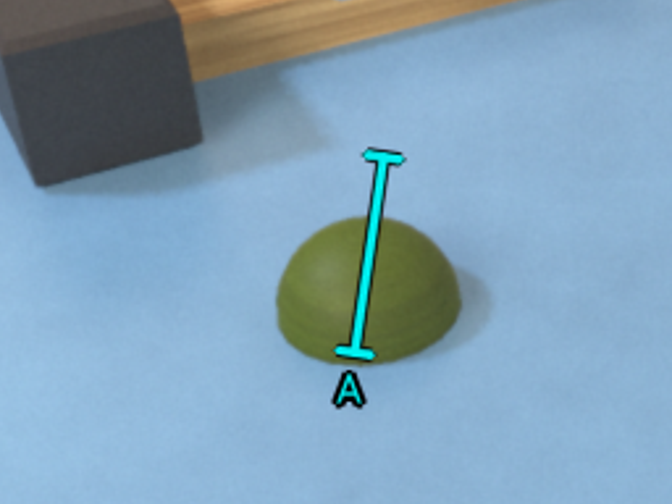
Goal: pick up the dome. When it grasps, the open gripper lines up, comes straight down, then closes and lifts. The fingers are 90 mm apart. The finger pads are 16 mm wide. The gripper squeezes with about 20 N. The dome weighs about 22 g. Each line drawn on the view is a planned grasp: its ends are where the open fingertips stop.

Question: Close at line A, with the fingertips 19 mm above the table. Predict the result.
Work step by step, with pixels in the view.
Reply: Open fingertips: (383, 157) and (354, 352)
Way in: clear.
The fingers overlap it by 7 mm from their tips.
They meet a corner or a slope.
That's too steep for friction to hold.
Answer: It slips out of the fingers as they lift.
